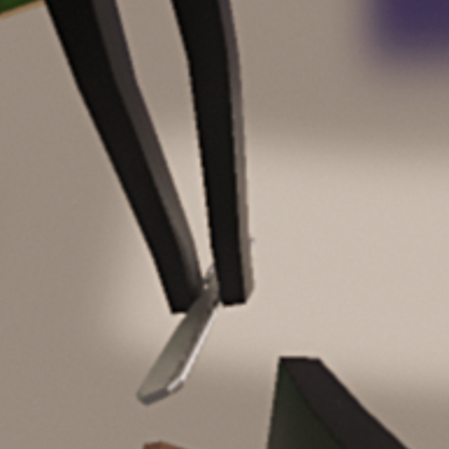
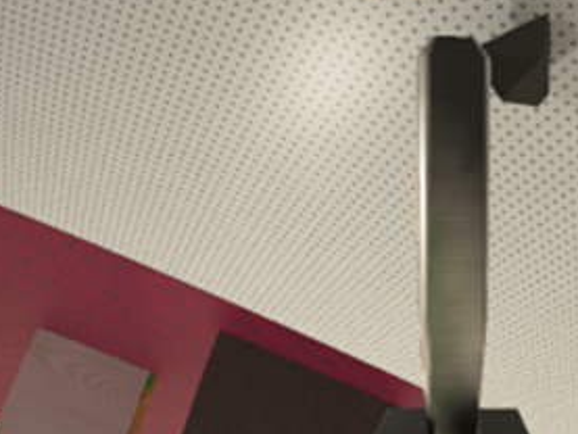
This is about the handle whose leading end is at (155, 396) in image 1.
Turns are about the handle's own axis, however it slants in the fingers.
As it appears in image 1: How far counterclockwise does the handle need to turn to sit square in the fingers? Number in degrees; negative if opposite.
-17
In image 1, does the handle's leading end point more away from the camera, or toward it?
Toward
